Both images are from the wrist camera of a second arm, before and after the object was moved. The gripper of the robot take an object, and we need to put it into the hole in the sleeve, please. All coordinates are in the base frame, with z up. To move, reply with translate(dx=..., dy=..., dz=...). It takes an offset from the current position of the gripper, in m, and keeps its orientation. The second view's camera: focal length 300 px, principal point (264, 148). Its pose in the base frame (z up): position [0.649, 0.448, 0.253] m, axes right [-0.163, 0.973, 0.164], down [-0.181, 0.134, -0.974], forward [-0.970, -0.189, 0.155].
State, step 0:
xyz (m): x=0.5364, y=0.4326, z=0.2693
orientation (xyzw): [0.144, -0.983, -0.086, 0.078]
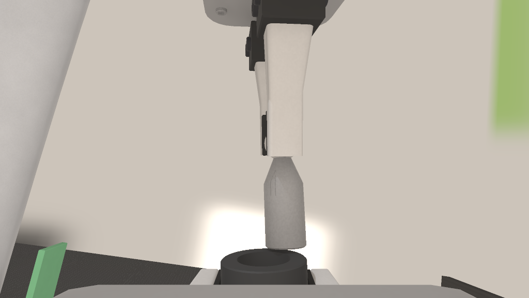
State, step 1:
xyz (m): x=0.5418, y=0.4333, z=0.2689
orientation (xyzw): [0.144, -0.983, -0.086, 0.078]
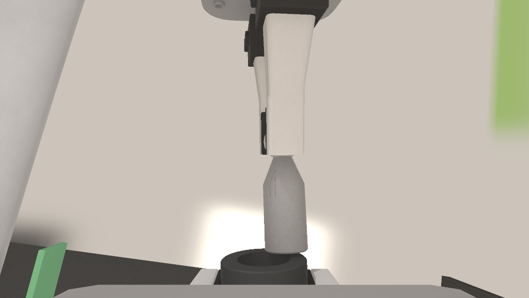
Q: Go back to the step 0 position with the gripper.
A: translate(dx=-0.0054, dy=-0.0007, dz=0.0004)
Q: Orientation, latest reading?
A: [0.144, -0.983, -0.086, 0.078]
